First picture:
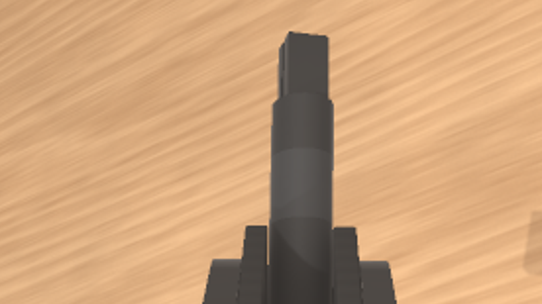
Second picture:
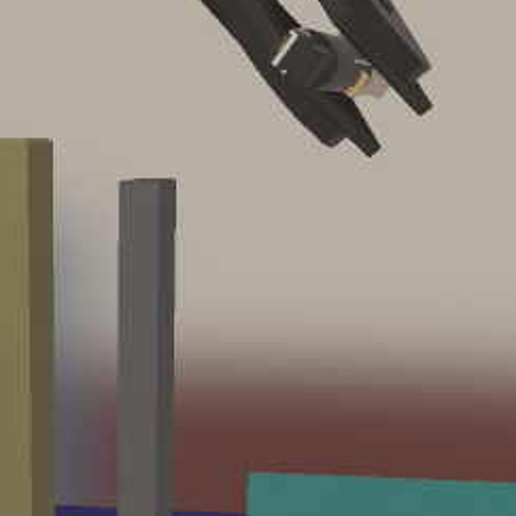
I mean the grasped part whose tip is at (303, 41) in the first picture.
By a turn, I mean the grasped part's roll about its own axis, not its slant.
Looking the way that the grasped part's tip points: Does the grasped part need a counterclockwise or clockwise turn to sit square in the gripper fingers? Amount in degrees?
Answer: Counterclockwise, 14 degrees

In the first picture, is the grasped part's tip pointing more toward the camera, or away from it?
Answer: Away
